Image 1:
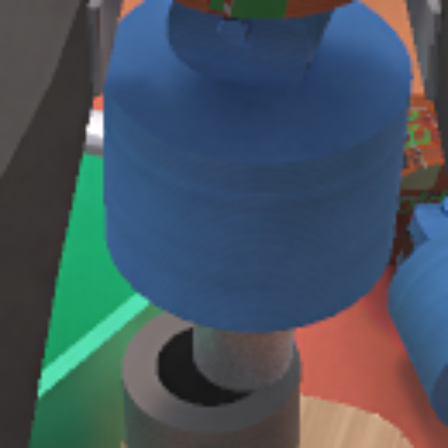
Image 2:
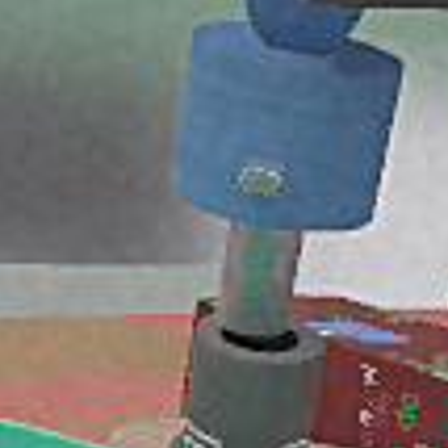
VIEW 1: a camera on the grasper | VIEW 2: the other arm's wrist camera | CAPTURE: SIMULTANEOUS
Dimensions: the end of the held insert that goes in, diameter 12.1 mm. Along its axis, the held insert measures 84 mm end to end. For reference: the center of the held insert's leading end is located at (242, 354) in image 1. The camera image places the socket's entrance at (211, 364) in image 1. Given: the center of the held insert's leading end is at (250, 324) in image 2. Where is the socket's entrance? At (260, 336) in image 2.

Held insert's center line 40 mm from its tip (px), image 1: (256, 93)
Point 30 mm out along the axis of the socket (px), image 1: (209, 167)
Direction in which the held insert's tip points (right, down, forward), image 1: [-0.04, 0.84, 0.54]
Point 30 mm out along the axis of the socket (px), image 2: (285, 154)
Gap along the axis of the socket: 0.5 mm
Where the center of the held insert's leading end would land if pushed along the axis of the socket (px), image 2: (250, 326)
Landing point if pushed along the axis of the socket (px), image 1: (242, 357)

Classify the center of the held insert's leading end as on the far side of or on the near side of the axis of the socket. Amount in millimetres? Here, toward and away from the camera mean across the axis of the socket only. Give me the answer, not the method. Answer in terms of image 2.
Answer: Far side, 3.4 mm

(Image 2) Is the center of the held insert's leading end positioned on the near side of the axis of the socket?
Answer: No

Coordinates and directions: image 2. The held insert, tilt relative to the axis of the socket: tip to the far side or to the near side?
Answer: Near side

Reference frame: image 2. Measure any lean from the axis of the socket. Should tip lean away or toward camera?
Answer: away

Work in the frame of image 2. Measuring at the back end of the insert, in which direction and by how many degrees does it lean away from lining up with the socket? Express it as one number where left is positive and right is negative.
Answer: -2°

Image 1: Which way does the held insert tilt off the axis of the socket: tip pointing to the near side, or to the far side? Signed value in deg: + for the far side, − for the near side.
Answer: 2
